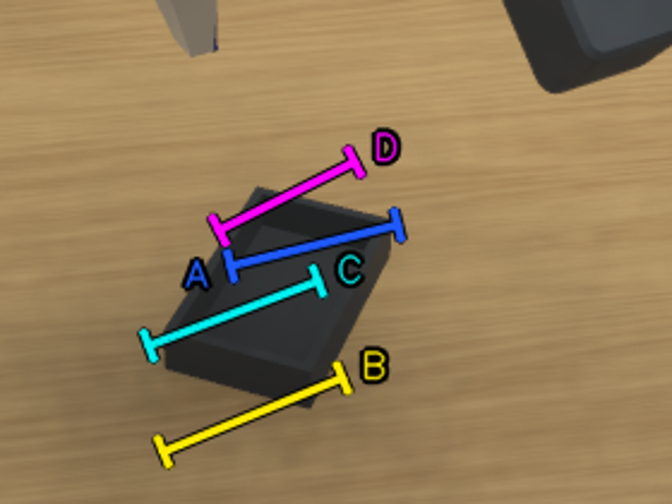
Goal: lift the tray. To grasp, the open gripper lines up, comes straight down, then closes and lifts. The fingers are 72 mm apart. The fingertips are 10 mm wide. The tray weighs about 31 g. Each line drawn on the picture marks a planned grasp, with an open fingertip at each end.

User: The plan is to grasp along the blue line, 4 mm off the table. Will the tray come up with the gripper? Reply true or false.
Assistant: false
